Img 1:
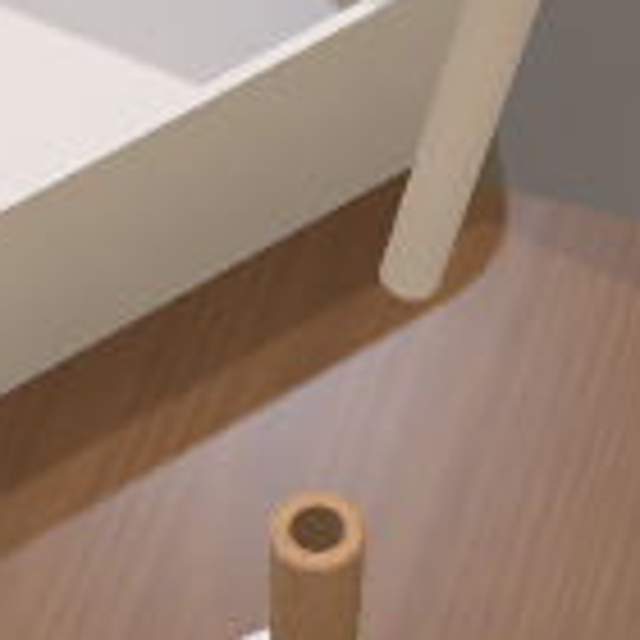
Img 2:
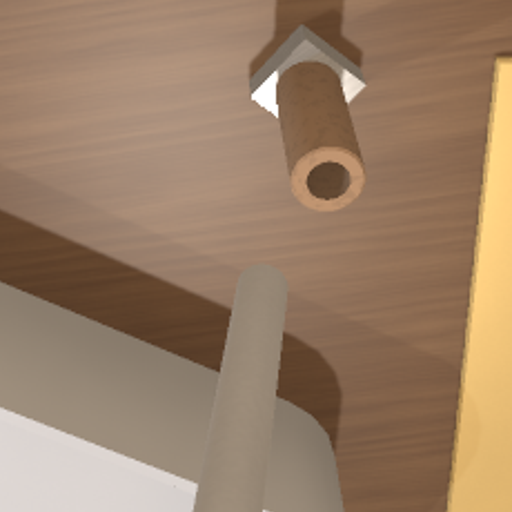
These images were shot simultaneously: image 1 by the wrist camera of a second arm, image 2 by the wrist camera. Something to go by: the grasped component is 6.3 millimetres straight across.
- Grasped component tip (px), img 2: (262, 286)
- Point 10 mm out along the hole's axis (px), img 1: (318, 477)
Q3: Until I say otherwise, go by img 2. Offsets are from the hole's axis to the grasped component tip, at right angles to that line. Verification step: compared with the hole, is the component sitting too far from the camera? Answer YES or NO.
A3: NO
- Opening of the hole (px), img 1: (317, 528)
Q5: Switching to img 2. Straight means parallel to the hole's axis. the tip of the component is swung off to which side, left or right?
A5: right
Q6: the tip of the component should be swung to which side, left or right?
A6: left
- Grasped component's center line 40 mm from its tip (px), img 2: (232, 480)
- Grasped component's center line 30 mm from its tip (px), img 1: (489, 40)
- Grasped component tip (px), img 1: (409, 277)
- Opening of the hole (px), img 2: (328, 181)
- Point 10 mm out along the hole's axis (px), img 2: (336, 217)
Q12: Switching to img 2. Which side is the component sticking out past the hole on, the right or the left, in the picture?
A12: left
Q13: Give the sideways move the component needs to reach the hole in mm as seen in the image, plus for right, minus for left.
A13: +11.1 mm
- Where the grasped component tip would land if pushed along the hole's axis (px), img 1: (393, 464)
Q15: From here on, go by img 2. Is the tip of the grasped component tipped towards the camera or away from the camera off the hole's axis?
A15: Away
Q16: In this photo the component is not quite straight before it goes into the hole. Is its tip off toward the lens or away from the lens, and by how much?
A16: Away from the lens, 10°
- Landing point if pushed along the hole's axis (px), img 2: (247, 157)
